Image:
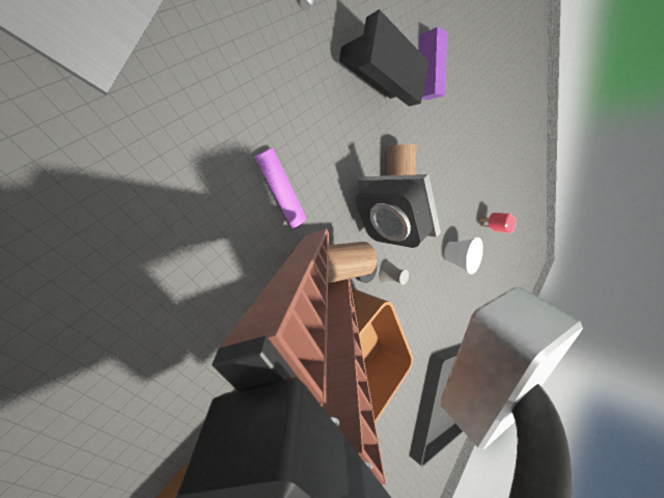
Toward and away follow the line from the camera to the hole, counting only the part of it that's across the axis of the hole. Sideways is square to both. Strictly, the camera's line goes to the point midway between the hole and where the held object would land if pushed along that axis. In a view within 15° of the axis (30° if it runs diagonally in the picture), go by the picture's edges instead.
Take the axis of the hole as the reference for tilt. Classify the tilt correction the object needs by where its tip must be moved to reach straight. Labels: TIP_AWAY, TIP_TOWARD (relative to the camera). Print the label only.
TIP_TOWARD
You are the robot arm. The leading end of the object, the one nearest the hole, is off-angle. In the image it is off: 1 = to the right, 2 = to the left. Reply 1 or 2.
1
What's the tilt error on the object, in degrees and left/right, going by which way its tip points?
25° right
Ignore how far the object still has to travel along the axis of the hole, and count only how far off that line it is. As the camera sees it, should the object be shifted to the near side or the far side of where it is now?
the near side
